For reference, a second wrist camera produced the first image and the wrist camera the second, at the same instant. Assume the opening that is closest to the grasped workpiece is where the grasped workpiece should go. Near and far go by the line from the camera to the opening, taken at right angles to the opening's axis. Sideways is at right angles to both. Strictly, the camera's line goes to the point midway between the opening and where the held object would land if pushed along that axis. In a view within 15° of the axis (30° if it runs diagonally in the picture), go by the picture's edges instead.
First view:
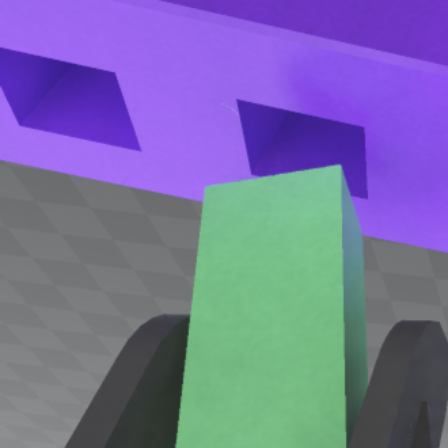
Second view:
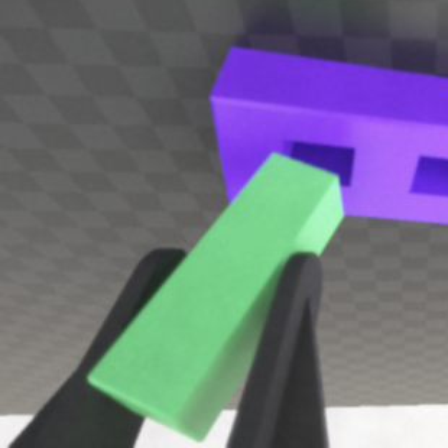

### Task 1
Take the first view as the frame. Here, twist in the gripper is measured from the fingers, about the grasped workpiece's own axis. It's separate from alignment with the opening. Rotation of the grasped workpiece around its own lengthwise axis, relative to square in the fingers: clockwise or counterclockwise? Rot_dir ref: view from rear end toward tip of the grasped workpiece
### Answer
Clockwise
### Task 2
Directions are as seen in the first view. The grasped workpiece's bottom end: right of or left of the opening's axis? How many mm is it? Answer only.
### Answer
1.4 mm right
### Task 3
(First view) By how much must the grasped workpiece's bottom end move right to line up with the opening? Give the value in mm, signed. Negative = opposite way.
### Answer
-1.4
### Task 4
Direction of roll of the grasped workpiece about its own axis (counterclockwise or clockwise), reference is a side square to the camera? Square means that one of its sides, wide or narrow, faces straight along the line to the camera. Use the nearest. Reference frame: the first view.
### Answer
Counterclockwise
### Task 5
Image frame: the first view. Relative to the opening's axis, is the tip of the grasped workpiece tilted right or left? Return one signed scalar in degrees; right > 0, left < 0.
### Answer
-20
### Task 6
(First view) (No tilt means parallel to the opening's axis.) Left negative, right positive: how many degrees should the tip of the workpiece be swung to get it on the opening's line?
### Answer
20°
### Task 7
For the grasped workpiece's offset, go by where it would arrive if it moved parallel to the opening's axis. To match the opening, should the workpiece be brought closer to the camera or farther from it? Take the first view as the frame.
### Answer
Closer
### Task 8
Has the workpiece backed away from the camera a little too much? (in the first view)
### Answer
Yes
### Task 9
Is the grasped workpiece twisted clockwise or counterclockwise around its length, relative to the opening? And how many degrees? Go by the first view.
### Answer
8 degrees counterclockwise
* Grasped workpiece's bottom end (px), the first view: x=289, y=208
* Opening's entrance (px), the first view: x=305, y=151
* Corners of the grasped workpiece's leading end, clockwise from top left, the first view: x=211, y=185, x=337, y=164, x=357, y=229, x=243, y=250
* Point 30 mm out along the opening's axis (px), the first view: x=179, y=387
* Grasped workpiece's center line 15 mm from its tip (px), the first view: x=285, y=321
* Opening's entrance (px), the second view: x=318, y=164
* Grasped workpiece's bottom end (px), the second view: x=310, y=183
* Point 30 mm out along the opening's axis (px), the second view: x=290, y=302
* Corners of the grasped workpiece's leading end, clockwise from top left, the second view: x=276, y=153, x=336, y=175, x=342, y=212, x=287, y=191
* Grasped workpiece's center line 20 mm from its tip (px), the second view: x=249, y=269
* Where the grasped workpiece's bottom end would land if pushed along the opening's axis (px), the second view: x=316, y=157
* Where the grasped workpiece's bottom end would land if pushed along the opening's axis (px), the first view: x=311, y=165
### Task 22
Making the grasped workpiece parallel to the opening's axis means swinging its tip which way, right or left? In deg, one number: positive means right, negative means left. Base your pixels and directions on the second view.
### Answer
-21
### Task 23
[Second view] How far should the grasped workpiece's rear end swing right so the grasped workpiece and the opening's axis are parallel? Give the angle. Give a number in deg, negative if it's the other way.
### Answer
21
